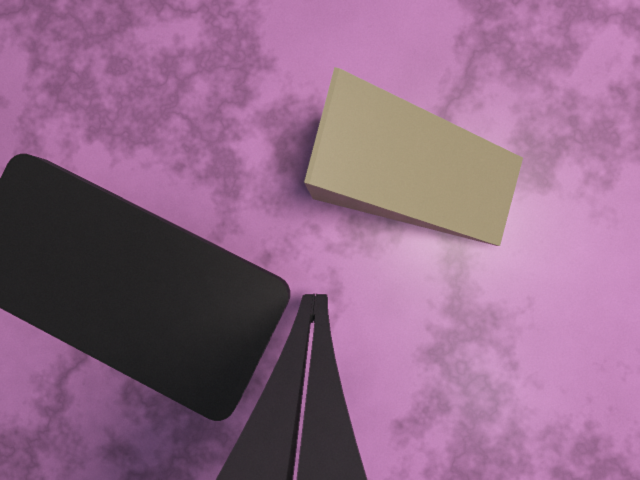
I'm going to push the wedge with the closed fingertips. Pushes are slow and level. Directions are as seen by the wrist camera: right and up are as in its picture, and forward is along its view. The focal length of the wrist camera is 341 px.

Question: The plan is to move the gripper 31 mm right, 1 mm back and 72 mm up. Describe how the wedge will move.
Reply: It slides, and turns clockwise by about 20° (seen from above).

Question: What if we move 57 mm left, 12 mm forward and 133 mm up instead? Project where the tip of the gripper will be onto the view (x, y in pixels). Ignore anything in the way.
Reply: (200, 25)

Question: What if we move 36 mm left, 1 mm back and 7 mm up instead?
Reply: (236, 281)

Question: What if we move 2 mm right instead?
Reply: (320, 297)
